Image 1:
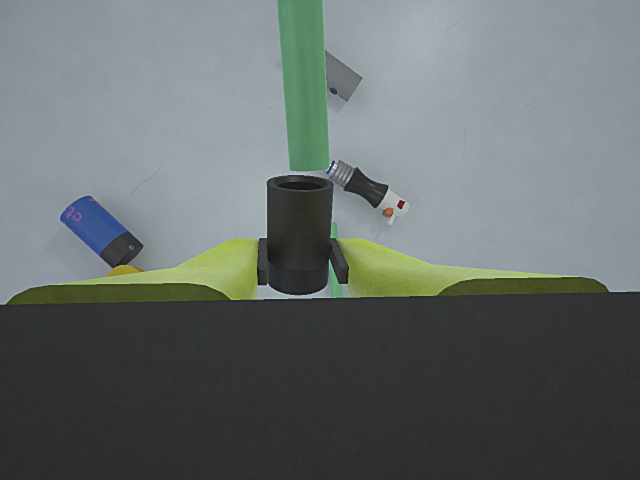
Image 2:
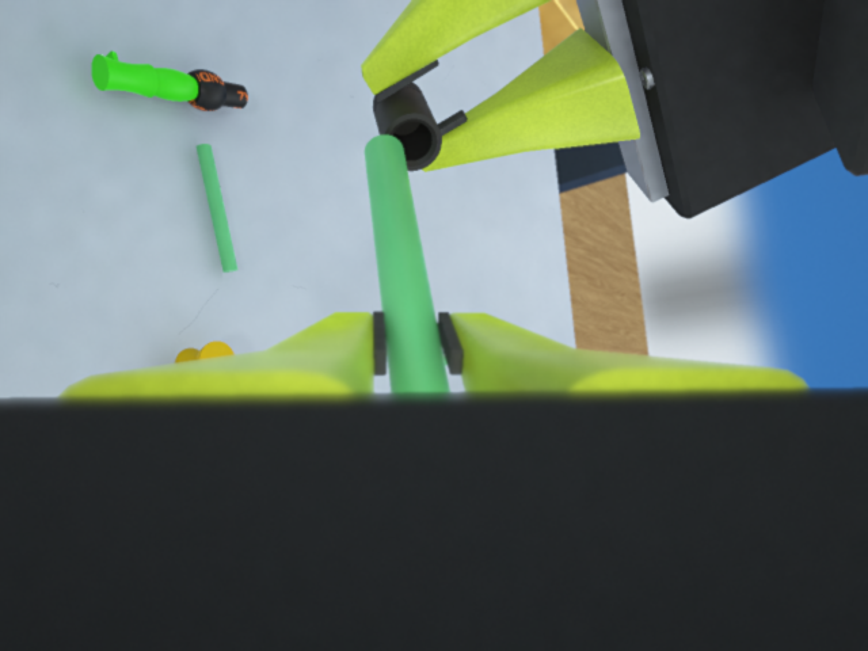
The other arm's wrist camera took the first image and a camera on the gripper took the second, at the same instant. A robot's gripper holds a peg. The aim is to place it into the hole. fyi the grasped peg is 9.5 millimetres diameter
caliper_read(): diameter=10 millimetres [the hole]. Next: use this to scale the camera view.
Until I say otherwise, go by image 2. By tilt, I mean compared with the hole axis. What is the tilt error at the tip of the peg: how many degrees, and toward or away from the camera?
6° toward the camera
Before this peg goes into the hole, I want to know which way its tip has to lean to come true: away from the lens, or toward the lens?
Away from the lens
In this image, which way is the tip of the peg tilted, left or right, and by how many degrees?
Right, 4 degrees
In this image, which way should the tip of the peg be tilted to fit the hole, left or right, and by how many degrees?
Left, 4 degrees
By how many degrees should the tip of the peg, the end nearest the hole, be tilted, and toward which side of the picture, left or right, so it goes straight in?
4° to the left
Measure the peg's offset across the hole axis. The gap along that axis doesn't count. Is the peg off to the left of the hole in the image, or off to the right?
It's off to the left.
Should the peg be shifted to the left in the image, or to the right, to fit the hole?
It should be shifted to the right.
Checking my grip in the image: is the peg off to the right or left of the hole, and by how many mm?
Left, 7.3 mm
